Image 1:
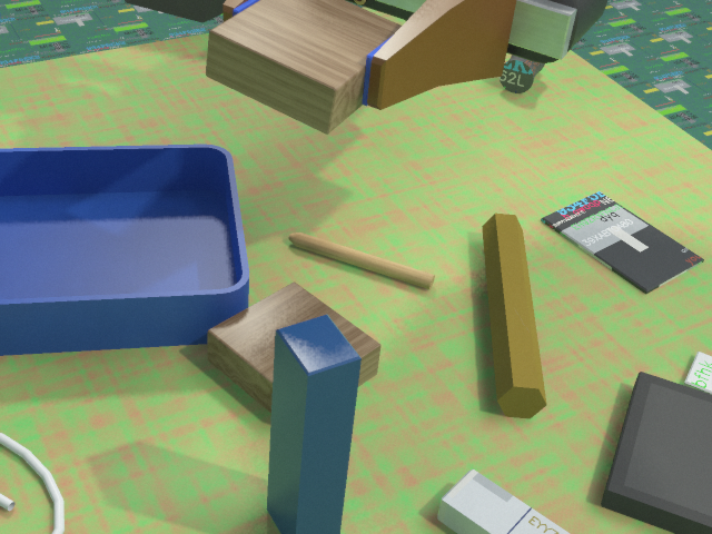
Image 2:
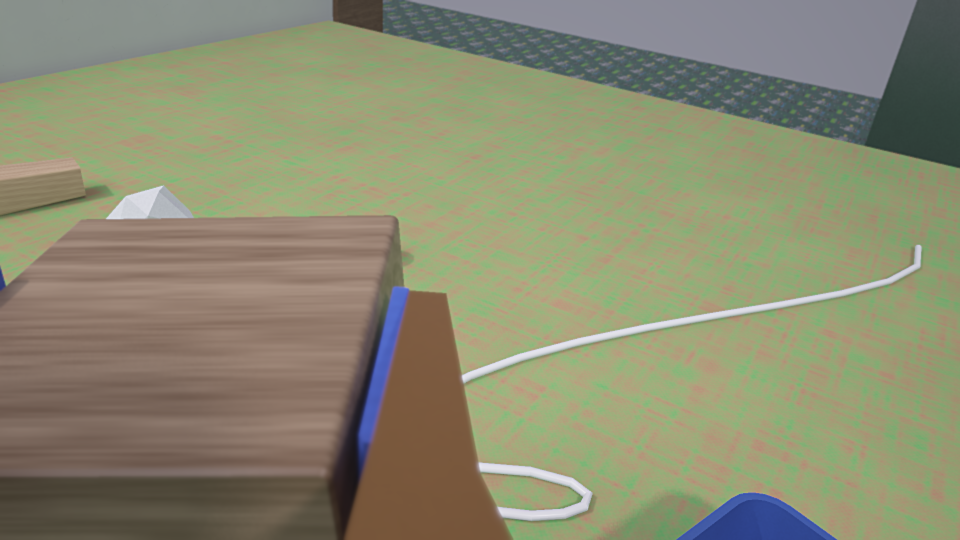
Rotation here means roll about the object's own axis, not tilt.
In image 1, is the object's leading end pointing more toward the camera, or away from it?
Toward
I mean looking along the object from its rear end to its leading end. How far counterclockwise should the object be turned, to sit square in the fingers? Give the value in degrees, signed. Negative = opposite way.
-6
